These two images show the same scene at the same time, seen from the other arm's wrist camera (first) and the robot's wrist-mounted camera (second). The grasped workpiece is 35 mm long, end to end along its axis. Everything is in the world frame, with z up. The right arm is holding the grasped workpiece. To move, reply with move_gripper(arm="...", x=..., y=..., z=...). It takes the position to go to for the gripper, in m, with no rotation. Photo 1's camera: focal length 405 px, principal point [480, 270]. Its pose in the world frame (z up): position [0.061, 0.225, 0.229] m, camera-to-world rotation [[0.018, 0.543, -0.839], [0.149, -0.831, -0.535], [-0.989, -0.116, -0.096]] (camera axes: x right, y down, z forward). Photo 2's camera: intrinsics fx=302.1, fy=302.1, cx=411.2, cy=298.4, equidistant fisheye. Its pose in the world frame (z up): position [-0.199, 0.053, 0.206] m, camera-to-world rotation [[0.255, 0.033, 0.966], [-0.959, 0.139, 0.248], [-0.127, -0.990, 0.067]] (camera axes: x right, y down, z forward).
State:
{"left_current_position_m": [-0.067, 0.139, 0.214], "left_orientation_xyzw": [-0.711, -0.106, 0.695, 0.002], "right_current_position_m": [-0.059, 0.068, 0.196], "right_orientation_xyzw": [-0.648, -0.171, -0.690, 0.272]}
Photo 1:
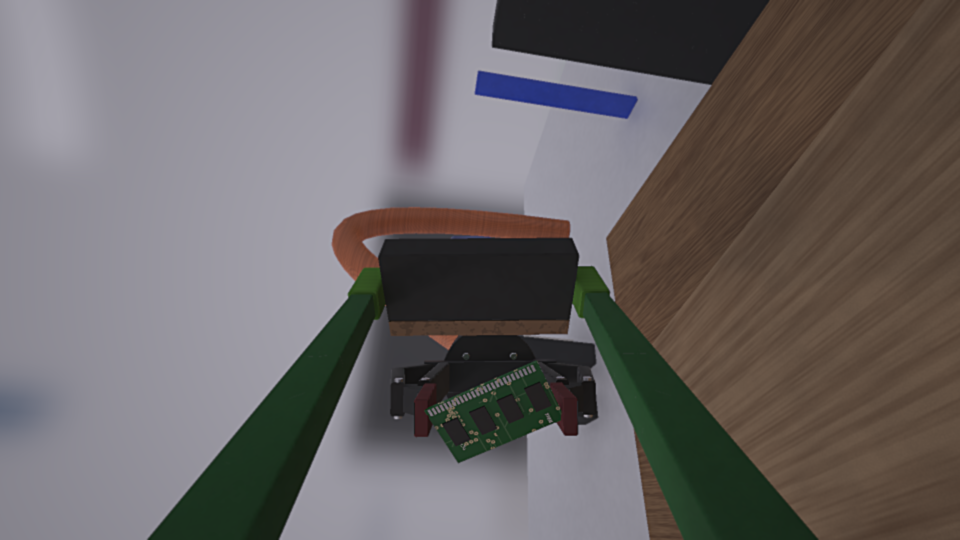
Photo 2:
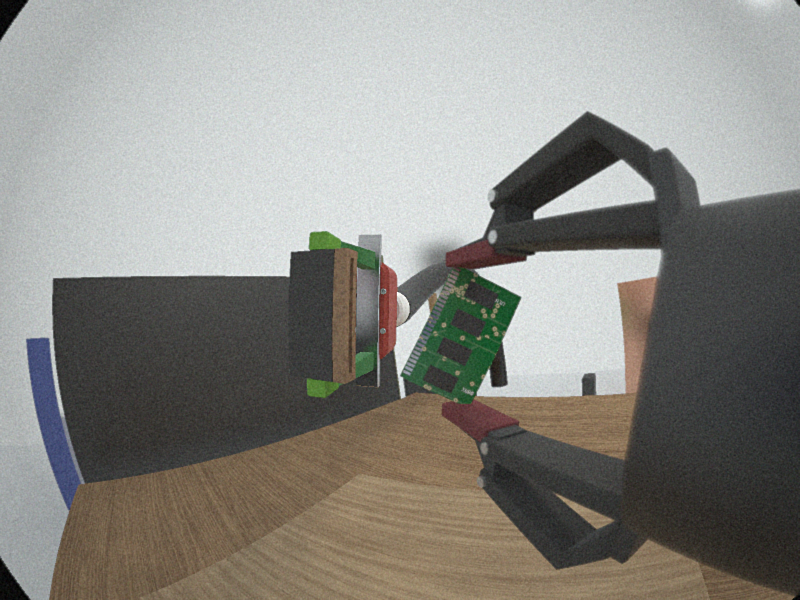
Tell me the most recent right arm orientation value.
[-0.648, -0.171, -0.690, 0.272]
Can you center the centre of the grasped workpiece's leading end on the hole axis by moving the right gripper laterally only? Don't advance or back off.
move_gripper(arm="right", x=-0.054, y=0.068, z=0.196)
